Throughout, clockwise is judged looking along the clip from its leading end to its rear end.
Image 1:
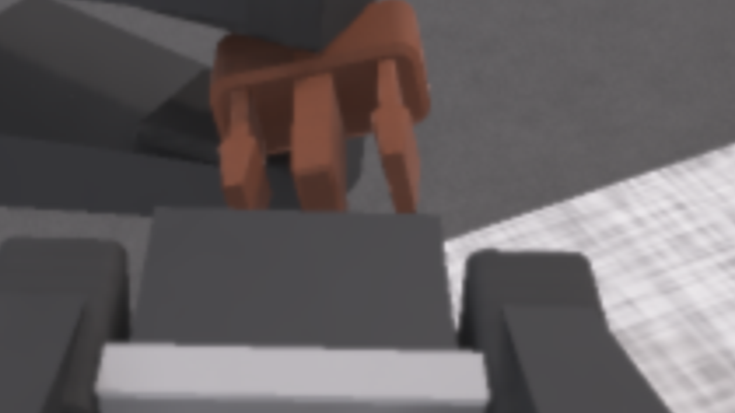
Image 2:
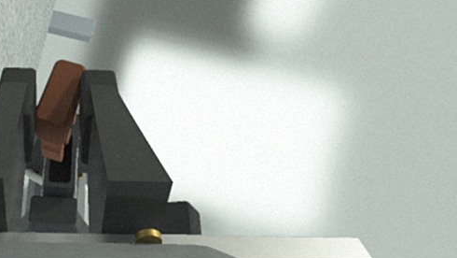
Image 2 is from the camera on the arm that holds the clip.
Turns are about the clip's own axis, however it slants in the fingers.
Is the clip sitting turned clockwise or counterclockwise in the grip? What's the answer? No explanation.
counterclockwise
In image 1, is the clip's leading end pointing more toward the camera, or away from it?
toward
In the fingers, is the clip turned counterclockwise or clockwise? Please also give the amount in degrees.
counterclockwise, 17 degrees
